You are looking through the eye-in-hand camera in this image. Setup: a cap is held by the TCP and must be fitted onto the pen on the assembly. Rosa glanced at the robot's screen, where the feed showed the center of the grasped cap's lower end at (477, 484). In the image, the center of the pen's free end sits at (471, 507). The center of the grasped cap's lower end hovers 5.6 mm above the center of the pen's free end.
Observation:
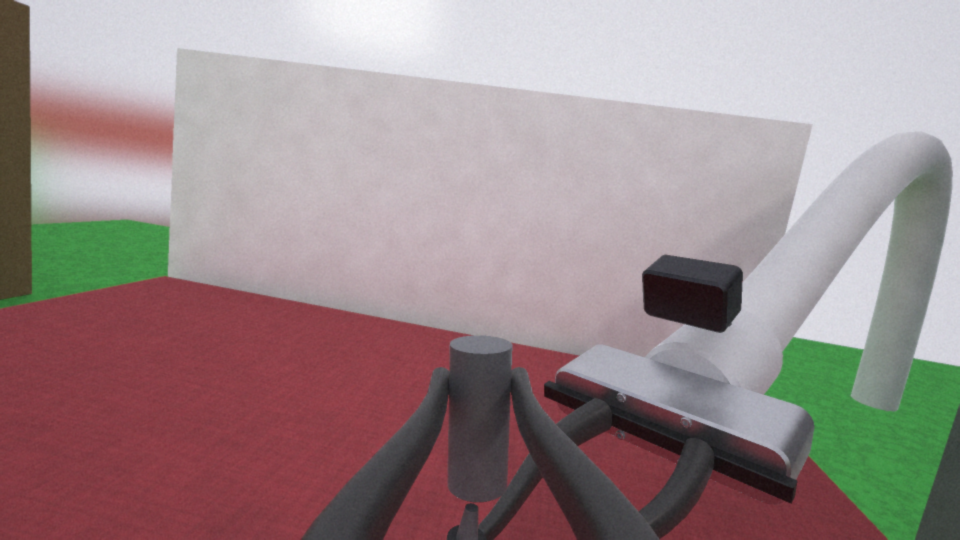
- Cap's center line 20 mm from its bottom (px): (478, 424)
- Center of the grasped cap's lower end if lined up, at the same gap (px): (474, 491)
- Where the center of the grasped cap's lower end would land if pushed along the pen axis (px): (474, 501)
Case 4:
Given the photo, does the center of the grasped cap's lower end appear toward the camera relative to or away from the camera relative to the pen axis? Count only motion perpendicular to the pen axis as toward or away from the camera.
Away
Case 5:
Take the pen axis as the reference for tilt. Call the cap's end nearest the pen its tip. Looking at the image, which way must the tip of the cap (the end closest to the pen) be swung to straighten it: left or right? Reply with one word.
left
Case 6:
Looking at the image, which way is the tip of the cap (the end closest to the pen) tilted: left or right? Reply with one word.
right
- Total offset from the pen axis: 3.5 mm
